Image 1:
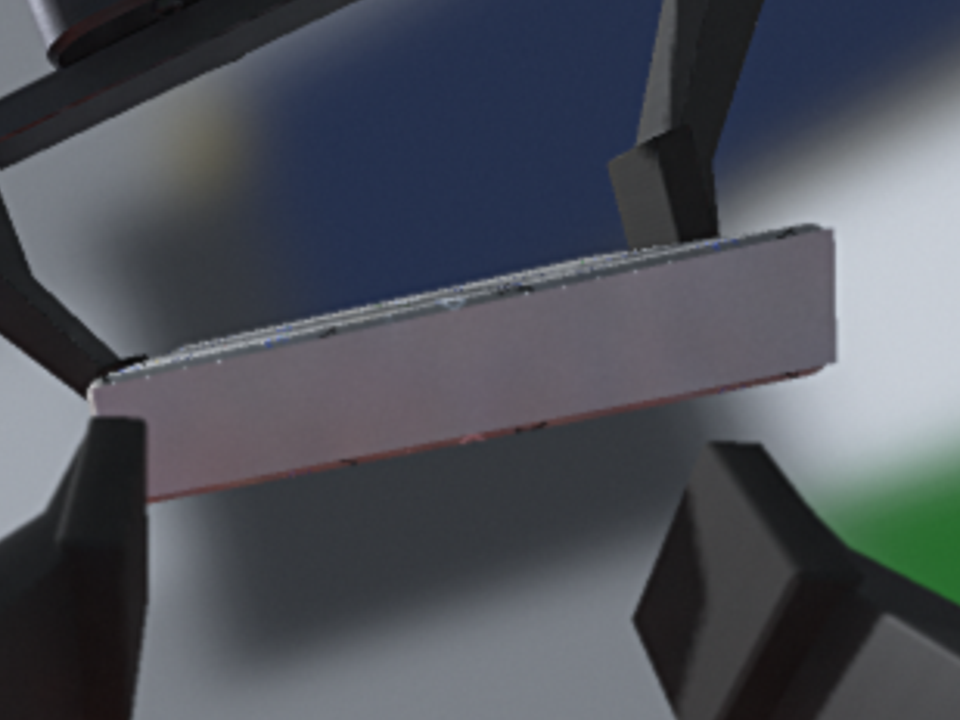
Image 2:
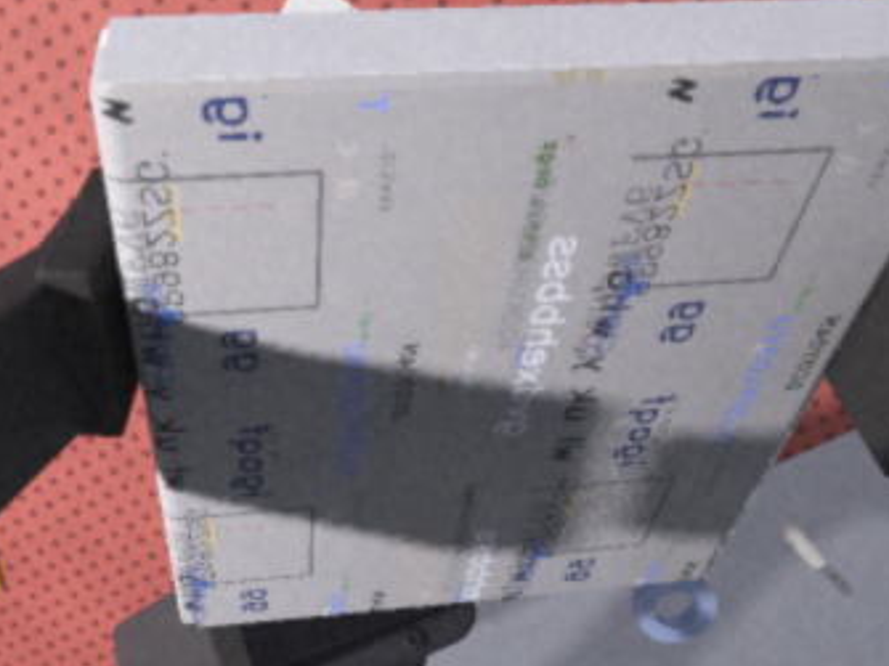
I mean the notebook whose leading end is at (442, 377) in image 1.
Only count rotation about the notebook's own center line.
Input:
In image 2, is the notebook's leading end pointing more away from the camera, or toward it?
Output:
away

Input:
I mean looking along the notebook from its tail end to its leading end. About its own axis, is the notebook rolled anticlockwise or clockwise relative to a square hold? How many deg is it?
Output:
10° anticlockwise

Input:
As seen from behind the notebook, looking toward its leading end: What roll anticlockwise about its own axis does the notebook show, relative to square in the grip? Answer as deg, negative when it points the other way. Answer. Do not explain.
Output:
10

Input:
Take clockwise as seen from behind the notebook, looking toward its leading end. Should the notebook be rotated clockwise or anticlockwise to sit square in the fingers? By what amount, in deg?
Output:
10° clockwise
